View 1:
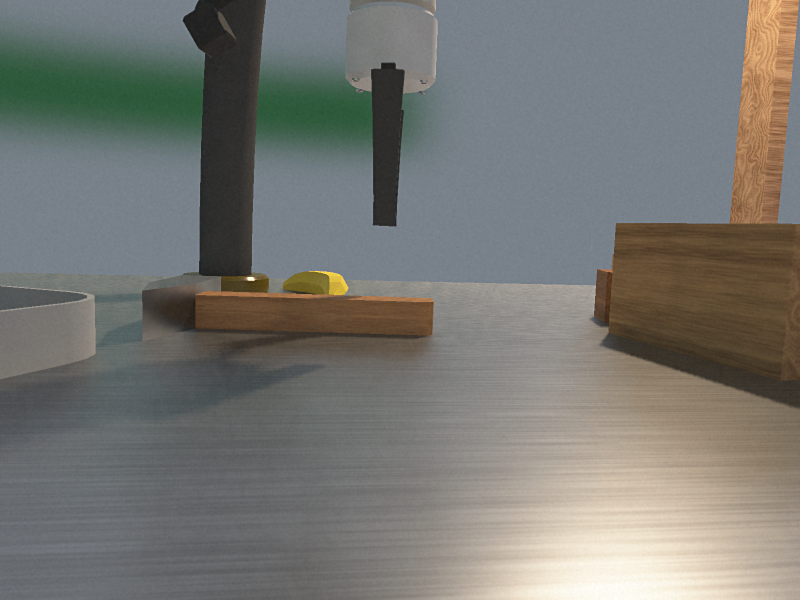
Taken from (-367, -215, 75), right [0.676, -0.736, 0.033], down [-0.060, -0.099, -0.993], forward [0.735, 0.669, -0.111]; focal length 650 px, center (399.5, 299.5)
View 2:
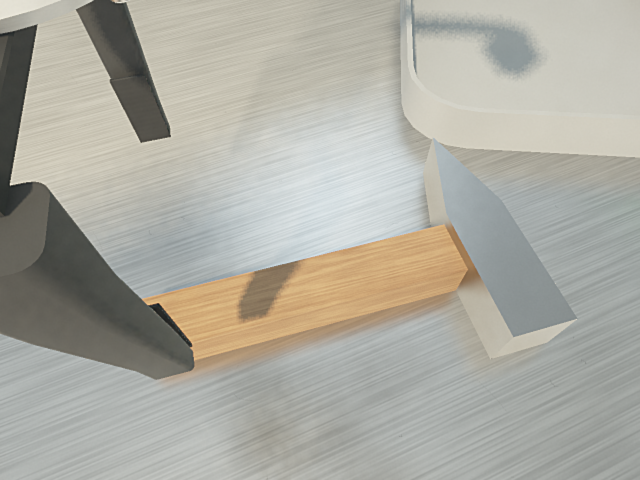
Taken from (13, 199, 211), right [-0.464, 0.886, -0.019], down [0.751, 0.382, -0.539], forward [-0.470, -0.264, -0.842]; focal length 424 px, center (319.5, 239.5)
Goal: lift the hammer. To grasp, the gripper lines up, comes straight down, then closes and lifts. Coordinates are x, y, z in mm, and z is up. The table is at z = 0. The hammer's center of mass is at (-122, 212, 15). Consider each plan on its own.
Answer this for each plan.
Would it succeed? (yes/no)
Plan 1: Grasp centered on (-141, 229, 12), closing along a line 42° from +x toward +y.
no
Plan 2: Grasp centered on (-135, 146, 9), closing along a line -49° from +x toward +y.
no
